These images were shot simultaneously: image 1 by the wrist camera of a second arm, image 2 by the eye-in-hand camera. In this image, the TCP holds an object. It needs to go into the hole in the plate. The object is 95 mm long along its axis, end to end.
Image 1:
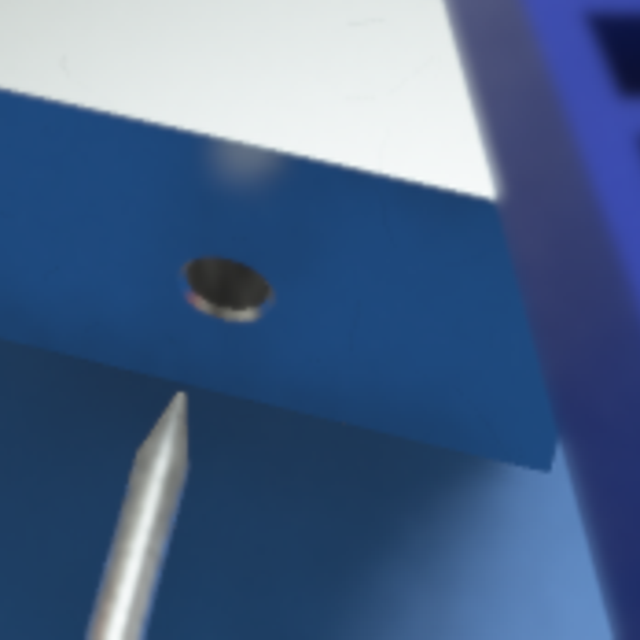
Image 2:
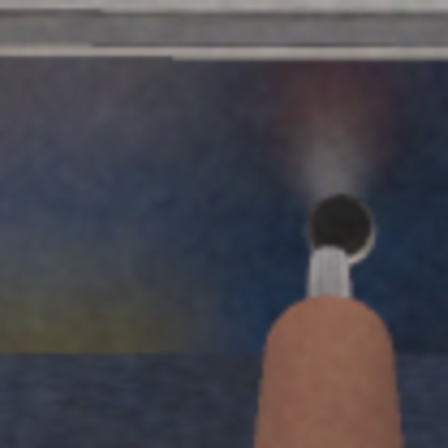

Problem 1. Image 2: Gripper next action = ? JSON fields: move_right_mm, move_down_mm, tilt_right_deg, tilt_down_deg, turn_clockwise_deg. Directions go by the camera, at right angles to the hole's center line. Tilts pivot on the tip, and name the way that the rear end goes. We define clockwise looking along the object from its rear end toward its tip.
{"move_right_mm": 1.2, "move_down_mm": 0.5, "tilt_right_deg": 0, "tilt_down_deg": 0, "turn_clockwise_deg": 0}
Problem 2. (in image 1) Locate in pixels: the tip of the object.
(181, 394)
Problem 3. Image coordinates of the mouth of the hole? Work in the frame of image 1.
(225, 289)
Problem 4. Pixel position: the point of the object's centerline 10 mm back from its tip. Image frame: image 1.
(151, 503)
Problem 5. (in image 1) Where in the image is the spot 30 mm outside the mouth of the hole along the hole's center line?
(138, 617)
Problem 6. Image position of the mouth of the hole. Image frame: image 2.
(340, 230)
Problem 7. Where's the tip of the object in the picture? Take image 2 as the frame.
(329, 250)
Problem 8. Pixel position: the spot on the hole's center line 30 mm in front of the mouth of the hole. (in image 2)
(341, 305)
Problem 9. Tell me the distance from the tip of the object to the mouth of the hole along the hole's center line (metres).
0.0111 m
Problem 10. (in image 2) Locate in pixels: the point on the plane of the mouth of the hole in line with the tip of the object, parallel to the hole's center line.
(329, 225)
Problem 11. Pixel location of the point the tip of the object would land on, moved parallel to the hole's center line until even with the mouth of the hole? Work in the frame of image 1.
(211, 282)
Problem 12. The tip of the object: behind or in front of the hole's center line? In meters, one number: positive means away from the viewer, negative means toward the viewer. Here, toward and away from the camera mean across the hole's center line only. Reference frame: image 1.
-0.0004
